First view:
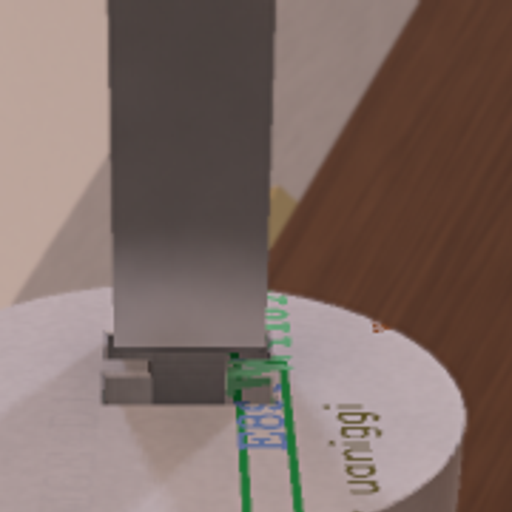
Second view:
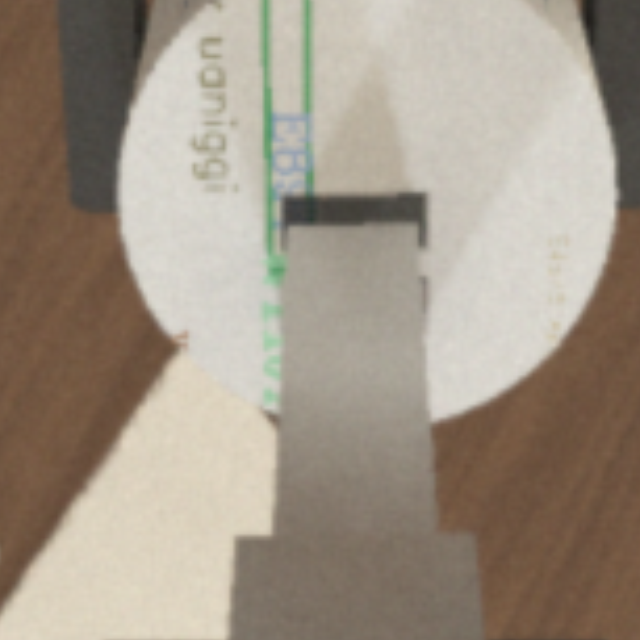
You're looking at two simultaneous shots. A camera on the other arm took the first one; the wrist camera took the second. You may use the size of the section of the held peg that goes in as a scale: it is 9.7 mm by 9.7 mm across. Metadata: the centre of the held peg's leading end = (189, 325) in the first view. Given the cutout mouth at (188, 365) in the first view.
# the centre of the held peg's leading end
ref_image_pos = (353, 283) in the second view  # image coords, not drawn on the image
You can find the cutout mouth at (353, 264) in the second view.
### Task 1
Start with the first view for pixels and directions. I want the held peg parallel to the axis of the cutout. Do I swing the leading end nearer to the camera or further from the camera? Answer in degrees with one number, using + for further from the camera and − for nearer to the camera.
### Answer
0.0
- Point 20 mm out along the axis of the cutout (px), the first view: (190, 60)
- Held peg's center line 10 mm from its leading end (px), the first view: (189, 177)
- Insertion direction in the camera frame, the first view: [0.00, 0.80, 0.60]
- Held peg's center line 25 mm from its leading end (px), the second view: (353, 412)
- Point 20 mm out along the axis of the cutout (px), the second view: (354, 363)
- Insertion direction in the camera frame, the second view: [0.00, -0.50, 0.86]
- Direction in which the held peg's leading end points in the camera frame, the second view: [0.00, -0.50, 0.86]
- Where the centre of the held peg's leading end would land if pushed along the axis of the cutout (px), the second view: (353, 271)
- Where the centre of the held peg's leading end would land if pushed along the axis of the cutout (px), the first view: (188, 362)
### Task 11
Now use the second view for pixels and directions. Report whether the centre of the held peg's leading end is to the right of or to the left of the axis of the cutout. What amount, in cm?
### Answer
0.0 cm
